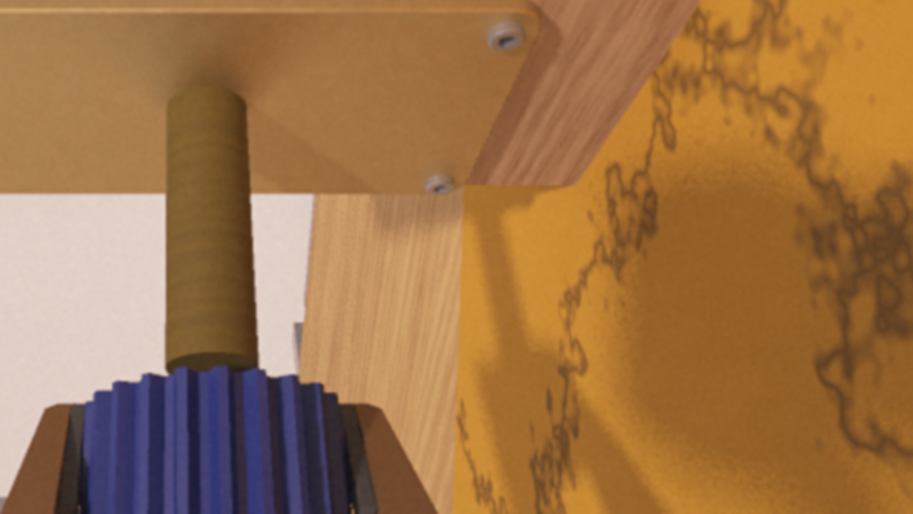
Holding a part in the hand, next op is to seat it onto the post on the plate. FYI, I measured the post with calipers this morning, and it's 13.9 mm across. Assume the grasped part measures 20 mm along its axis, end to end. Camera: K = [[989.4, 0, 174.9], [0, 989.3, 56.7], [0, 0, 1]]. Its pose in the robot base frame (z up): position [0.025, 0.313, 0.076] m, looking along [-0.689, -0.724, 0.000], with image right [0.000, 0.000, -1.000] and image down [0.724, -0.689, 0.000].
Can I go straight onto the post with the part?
Yes. It's lined up and straight, so push it straight on.
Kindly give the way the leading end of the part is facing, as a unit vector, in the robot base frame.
[-0.99, 0.13, 0.00]
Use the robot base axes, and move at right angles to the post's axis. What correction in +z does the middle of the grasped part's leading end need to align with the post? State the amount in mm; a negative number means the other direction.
-0.1
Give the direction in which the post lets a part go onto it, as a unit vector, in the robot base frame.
[-0.99, 0.13, 0.00]
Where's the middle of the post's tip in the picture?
(212, 368)
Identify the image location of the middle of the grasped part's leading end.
(212, 408)
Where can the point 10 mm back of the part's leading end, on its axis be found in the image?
(214, 483)
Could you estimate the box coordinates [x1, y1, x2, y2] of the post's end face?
[165, 352, 259, 383]
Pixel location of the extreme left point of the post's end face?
(164, 369)
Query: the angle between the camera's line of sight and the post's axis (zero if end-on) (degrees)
71
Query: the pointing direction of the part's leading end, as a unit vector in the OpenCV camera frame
[0.00, -0.81, 0.59]
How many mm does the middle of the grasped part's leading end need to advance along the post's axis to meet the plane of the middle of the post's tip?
5.8 mm
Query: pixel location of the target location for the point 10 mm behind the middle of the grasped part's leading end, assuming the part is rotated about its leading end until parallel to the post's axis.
(214, 483)
